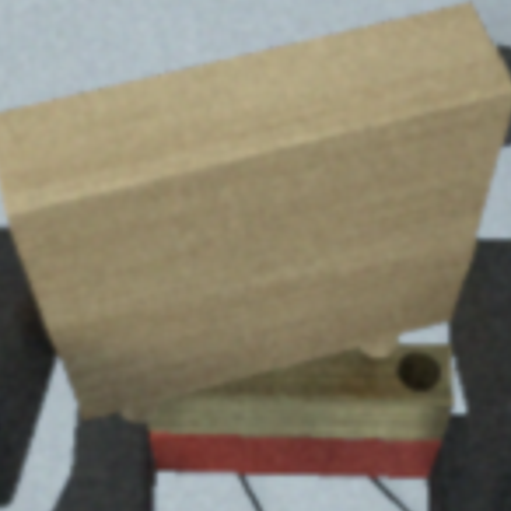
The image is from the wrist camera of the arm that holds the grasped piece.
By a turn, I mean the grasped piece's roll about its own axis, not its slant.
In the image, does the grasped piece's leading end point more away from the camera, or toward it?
Away
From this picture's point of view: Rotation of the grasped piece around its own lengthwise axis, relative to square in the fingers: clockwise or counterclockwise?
Counterclockwise
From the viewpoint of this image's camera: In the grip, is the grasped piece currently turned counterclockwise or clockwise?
Counterclockwise
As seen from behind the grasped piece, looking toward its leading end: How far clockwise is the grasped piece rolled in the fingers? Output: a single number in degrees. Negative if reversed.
-17
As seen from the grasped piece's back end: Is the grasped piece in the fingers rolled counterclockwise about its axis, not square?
Yes
